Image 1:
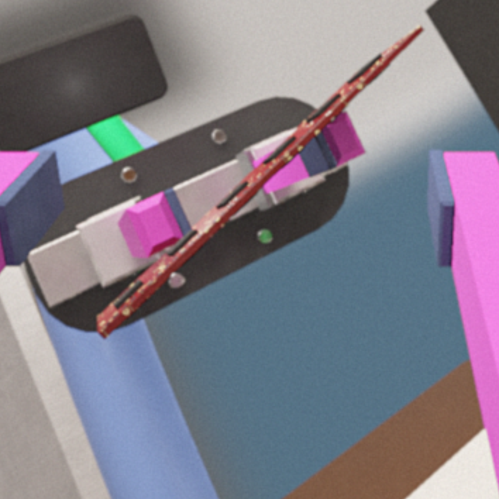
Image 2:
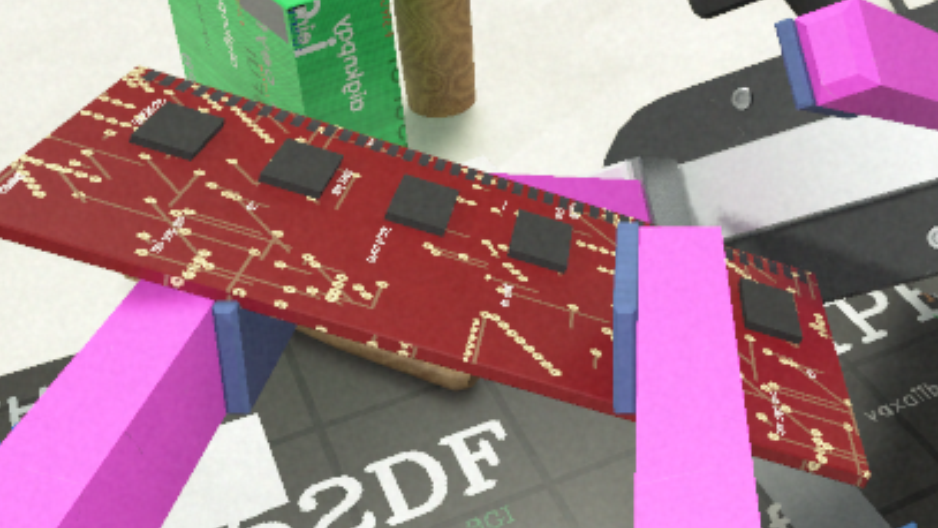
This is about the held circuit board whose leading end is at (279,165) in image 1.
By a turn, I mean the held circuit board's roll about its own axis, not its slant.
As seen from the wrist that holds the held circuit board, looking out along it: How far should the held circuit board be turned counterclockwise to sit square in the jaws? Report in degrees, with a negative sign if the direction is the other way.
19
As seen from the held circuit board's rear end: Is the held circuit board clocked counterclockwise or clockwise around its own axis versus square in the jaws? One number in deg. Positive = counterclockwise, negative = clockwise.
-19
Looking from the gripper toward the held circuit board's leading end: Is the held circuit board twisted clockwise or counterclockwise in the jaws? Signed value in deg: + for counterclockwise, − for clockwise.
-19
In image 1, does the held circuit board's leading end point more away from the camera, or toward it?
toward
